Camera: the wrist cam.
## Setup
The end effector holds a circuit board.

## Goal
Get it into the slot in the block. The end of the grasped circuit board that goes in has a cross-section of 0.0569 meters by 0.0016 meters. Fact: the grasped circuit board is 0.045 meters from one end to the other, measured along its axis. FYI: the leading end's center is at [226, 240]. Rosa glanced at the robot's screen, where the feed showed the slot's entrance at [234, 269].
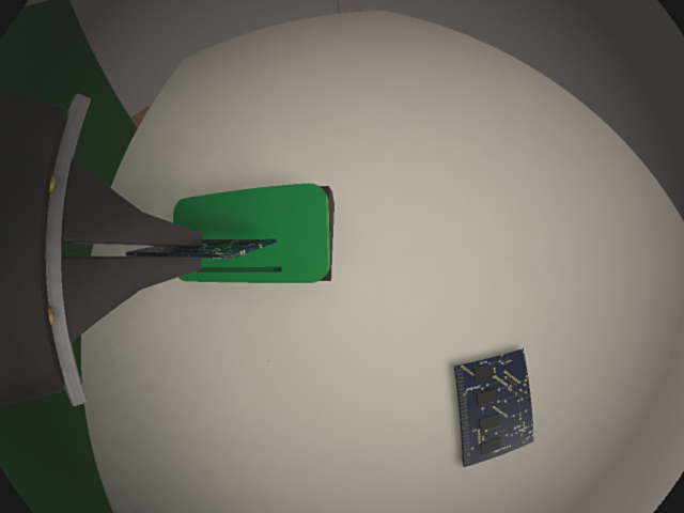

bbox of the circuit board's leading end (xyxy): [186, 239, 275, 242]
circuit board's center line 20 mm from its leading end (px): [204, 246]
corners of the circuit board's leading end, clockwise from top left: [186, 239], [274, 239], [275, 242], [186, 242]
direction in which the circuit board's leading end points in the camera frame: [0.07, -0.16, 0.98]
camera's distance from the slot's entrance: 14.9 cm
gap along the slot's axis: 15 mm
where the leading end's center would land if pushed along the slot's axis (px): [239, 241]
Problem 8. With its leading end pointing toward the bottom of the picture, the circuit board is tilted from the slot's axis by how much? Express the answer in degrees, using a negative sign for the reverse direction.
-7
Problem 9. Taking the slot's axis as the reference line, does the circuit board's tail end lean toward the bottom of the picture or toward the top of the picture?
down
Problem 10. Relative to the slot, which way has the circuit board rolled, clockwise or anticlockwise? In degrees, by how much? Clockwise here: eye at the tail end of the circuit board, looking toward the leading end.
2° clockwise
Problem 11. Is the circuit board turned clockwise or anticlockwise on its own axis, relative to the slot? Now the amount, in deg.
2° clockwise
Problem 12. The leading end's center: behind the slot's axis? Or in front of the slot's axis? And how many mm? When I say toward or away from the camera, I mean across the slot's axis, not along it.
4 mm in front
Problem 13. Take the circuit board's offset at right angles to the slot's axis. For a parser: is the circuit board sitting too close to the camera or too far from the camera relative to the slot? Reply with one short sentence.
It is too close to the camera.
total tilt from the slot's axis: 7°
